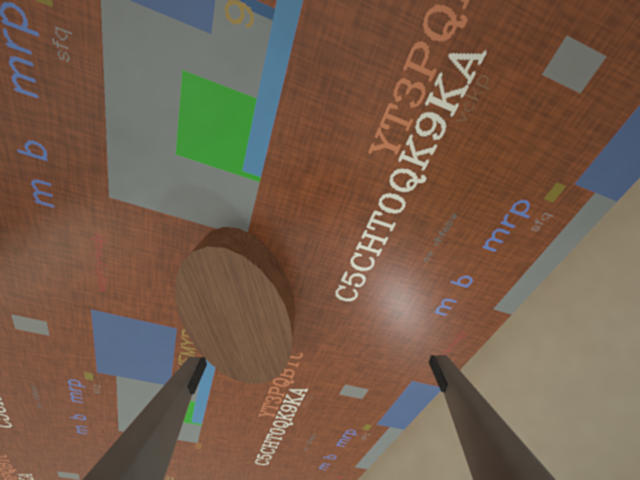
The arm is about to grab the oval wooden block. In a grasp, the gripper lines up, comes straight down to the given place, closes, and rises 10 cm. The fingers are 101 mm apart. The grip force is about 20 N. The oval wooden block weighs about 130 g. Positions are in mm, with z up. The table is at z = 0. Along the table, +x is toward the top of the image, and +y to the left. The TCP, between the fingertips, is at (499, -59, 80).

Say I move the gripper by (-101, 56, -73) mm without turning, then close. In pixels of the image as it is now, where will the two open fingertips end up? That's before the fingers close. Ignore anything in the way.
(199, 362) and (312, 361)

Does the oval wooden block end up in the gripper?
No
